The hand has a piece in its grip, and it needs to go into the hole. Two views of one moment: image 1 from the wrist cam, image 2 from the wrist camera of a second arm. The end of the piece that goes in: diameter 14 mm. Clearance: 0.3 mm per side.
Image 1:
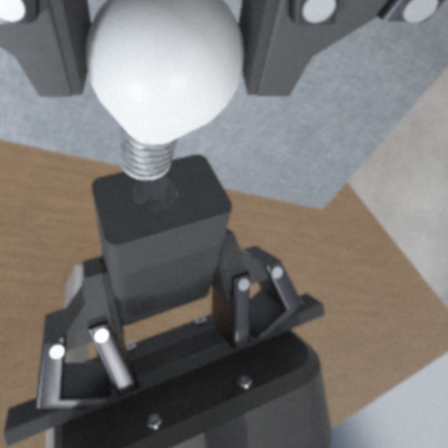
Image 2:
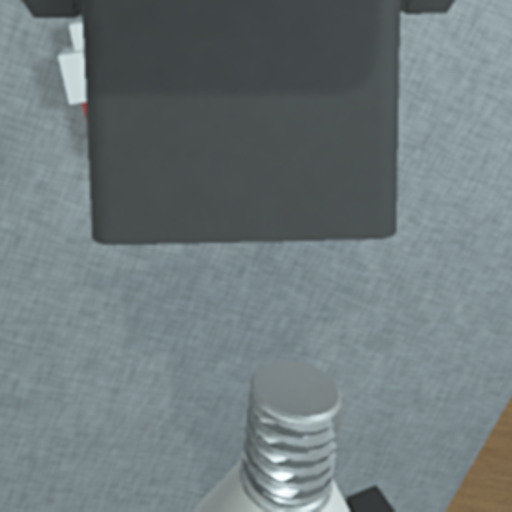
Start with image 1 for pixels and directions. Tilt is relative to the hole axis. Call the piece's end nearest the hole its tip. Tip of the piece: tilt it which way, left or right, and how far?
8° to the right
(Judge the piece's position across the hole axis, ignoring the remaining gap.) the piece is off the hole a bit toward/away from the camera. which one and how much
toward, 8.9 mm
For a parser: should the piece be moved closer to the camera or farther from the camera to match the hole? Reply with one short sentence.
It should be moved farther from the camera.
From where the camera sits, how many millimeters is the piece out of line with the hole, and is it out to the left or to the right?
3.1 mm, to the left
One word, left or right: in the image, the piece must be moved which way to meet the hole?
right
